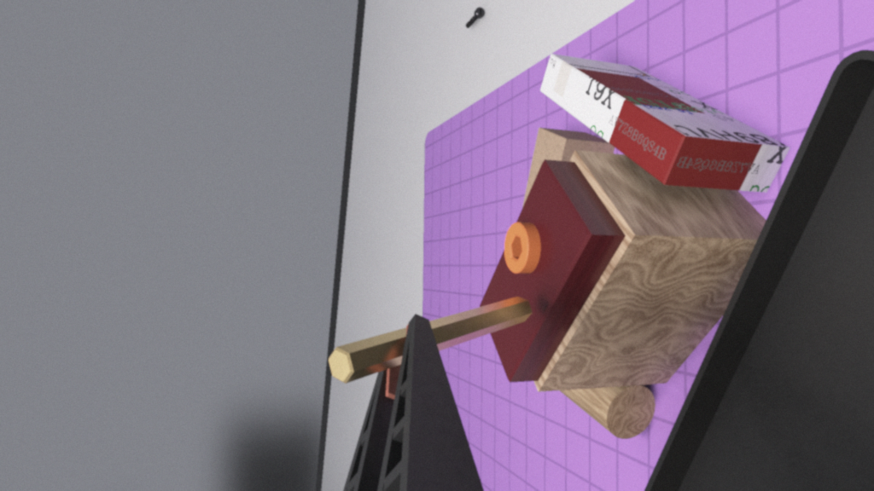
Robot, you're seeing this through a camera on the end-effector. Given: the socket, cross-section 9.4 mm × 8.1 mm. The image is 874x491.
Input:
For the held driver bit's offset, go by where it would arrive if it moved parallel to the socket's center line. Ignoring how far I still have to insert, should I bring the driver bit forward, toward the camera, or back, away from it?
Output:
I should bring it back.

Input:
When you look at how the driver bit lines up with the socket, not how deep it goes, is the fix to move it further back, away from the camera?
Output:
Yes

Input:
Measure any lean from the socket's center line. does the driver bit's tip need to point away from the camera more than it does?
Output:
no

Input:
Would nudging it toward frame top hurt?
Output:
No

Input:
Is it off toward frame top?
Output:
No

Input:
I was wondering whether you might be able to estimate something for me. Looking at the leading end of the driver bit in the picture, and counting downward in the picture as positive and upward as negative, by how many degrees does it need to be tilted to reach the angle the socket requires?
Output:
+7°

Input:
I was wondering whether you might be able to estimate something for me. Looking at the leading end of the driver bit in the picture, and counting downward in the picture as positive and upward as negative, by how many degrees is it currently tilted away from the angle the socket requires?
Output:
-7°
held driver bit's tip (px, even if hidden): (522,308)
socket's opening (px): (515,247)
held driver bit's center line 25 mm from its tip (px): (480,321)
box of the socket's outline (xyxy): [509, 235, 520, 259]
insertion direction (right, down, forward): [0.94, 0.02, 0.34]
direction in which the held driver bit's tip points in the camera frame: [0.62, -0.08, 0.78]
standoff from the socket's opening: 5.3 mm
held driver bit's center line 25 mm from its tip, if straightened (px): (453,309)
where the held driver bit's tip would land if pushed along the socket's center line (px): (535,308)
